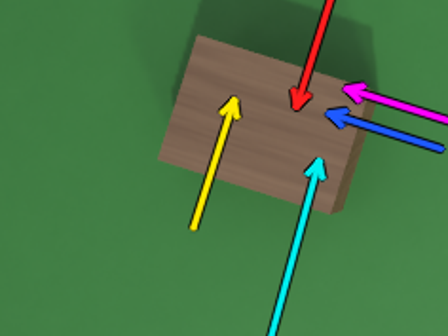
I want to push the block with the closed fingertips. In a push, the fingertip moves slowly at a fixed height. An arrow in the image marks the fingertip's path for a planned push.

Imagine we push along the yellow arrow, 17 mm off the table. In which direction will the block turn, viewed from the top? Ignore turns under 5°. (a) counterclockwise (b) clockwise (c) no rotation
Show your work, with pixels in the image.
The push goes from [193, 227] to [234, 100].
In the image, it goes mostly up.
The center of mass is at [272, 125]. Projected to the push's height, it's at [267, 125].
The push's line passes left of the center of mass.
Pushing up, left of the center of mass, turns it clockwise.
Answer: b
